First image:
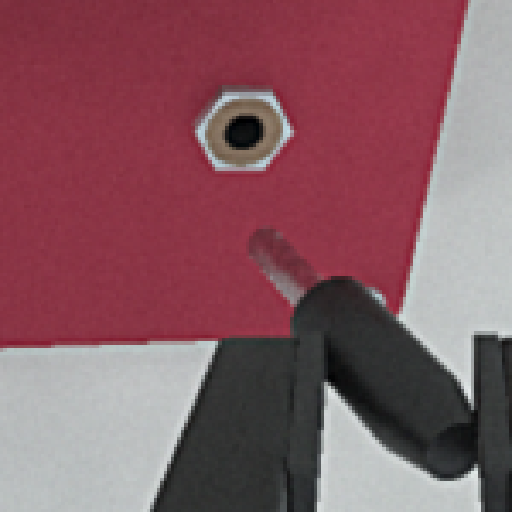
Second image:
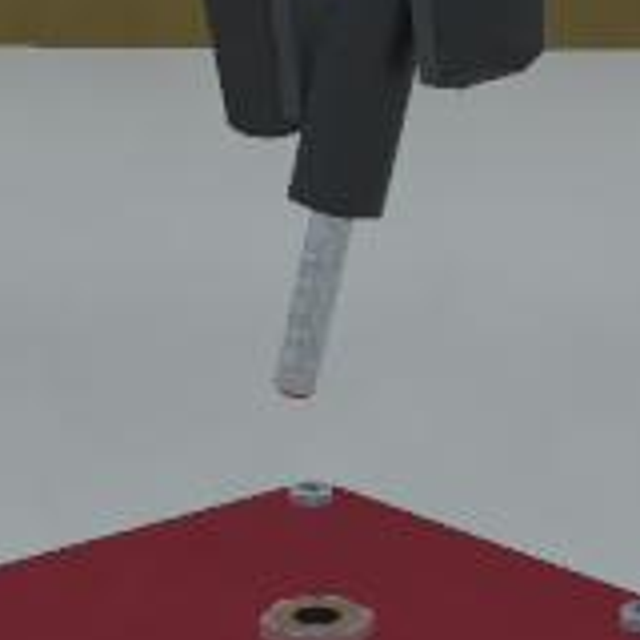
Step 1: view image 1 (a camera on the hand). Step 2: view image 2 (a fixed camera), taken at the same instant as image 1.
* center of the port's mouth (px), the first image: (244, 132)
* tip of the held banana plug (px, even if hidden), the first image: (262, 242)
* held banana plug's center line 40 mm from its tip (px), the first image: (436, 431)
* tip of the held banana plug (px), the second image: (293, 393)
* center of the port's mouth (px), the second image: (316, 616)
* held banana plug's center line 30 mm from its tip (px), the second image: (364, 74)
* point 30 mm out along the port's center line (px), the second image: (314, 309)
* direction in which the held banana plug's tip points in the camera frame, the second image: [-0.20, 0.92, 0.33]
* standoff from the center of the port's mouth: 21.5 mm
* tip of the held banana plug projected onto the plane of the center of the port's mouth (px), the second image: (295, 608)
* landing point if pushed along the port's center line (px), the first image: (219, 134)
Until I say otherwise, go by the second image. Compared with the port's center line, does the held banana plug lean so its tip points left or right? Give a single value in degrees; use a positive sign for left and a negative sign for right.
+13
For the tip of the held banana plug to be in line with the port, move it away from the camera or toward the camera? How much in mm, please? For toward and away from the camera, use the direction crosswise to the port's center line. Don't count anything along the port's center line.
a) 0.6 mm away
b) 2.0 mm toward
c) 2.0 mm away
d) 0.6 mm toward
b
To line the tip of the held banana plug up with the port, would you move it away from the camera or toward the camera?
toward
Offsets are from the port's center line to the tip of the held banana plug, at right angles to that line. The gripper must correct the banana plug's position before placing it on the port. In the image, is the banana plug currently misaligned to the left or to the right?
To the left
